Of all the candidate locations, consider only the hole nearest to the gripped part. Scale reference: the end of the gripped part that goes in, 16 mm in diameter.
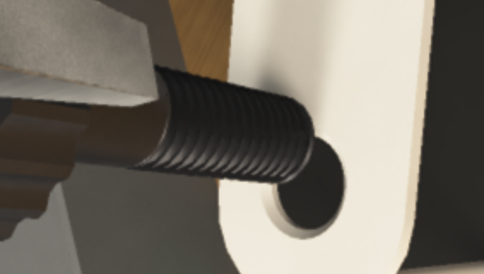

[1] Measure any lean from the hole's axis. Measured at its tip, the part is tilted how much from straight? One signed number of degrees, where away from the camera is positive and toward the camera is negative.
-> +6°
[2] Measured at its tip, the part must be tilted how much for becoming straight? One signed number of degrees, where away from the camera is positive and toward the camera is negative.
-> -6°
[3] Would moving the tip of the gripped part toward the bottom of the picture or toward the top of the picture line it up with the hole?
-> Down
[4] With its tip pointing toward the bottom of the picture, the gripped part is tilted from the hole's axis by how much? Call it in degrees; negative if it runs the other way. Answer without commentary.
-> 4
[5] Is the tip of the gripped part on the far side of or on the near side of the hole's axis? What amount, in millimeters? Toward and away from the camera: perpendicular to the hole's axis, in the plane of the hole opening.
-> 4 mm to the far side
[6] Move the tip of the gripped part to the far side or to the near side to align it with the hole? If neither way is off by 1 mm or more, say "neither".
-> Near side
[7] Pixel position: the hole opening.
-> [301, 182]
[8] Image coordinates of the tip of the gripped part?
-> [279, 140]
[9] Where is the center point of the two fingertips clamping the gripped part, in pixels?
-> [6, 106]
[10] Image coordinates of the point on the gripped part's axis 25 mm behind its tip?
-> [187, 124]
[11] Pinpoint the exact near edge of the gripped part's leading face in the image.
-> [313, 140]
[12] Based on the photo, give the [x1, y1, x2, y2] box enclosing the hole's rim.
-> [266, 134, 339, 230]
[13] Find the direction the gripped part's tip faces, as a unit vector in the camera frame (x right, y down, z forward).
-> [0.52, 0.06, 0.85]
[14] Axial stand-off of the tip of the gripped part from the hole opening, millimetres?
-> 1 mm
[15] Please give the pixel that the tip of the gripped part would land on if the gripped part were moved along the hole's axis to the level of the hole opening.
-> [283, 140]
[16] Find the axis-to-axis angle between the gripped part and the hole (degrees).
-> 7
